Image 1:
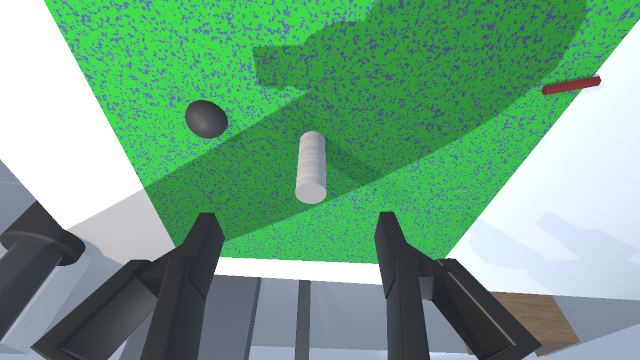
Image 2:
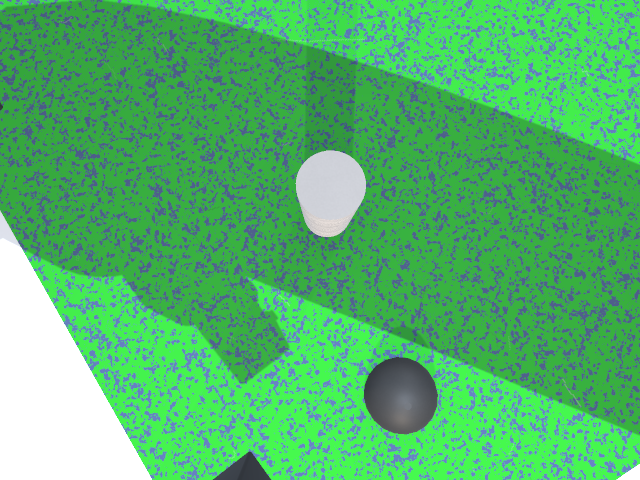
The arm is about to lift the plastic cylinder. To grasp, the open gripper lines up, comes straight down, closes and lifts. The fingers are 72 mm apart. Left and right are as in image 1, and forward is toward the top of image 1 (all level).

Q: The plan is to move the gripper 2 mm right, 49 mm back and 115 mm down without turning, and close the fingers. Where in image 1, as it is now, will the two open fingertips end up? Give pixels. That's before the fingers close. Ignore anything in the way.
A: (270, 154) and (350, 153)

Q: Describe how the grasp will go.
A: It's held firmly, and lifts cleanly.

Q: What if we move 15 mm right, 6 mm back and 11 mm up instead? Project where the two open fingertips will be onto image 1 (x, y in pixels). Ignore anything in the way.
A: (251, 254) and (412, 253)

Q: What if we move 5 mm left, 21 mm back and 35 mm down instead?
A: (236, 199) and (354, 199)

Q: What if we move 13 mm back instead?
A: (226, 241) and (372, 240)
